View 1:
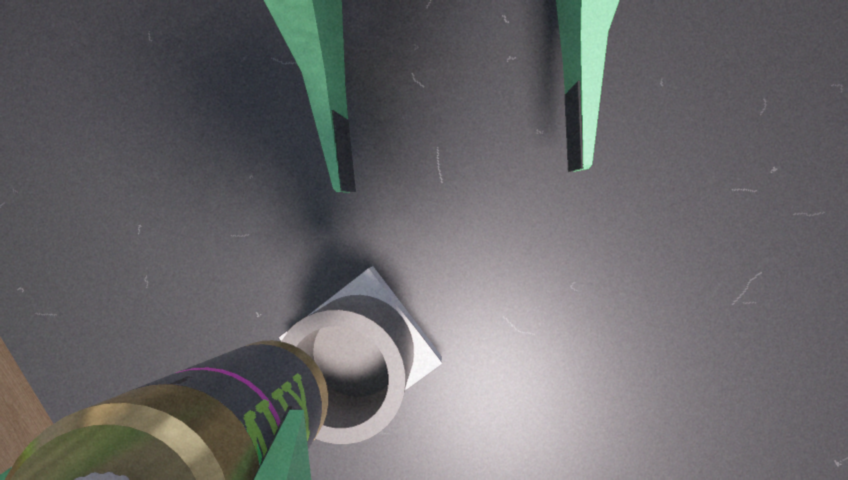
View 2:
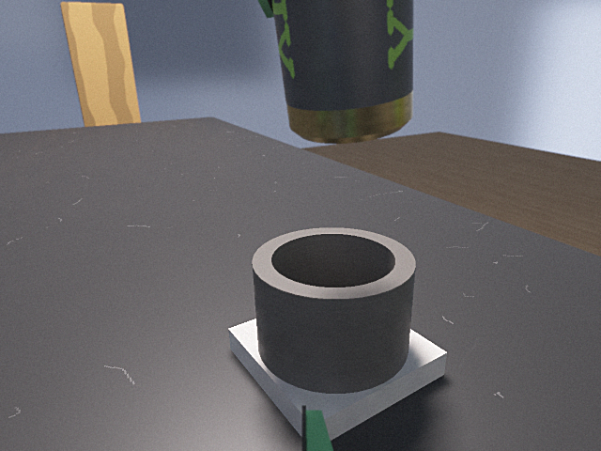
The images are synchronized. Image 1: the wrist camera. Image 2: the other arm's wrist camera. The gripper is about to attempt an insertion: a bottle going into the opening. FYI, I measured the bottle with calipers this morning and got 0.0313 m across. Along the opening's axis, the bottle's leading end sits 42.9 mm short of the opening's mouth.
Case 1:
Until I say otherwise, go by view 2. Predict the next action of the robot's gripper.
Tilt the bottle's back end 5° right and 8° farther from the camera, pivoting on its leading end. Move the bottle 0.0045 m left and 0.0114 m farther from the camera. Then push it straight in.
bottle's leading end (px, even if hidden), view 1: (271, 398)
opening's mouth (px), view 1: (337, 377)
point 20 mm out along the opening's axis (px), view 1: (318, 401)
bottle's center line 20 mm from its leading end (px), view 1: (235, 427)
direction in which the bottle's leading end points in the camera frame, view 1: [0.00, 0.09, 1.00]
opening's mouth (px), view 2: (332, 257)
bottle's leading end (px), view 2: (350, 126)
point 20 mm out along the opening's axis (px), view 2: (333, 197)
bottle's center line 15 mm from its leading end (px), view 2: (346, 65)
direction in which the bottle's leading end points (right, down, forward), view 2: [0.12, 0.87, 0.48]
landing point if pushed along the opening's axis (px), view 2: (347, 274)
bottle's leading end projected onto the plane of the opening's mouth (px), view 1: (325, 347)

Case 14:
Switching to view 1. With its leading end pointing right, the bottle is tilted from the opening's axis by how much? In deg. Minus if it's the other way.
-5

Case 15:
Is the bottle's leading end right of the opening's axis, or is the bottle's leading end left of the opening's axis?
left

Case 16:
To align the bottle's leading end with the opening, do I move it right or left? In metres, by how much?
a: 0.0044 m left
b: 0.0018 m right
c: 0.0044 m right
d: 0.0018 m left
c

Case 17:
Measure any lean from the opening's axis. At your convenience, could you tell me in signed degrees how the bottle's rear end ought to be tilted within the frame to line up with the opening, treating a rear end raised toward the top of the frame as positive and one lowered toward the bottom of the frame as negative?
-8°

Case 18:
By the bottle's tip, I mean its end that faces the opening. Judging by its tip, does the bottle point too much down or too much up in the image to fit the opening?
down
